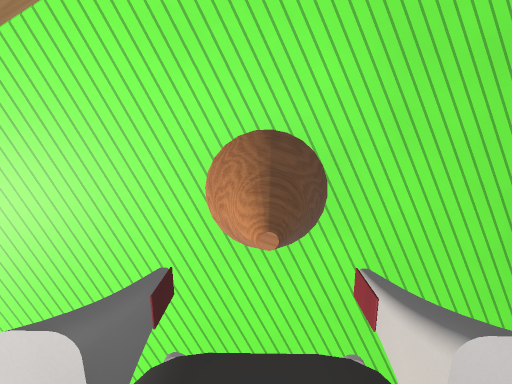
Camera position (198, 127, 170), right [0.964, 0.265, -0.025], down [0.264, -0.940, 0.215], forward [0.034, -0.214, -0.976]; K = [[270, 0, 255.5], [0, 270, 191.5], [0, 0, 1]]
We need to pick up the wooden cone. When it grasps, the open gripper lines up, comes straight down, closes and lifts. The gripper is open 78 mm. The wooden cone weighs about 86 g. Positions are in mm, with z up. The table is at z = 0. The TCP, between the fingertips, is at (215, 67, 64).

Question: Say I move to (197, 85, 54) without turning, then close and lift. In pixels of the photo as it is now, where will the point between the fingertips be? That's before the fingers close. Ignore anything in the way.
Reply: (236, 224)

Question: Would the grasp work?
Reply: Yes.
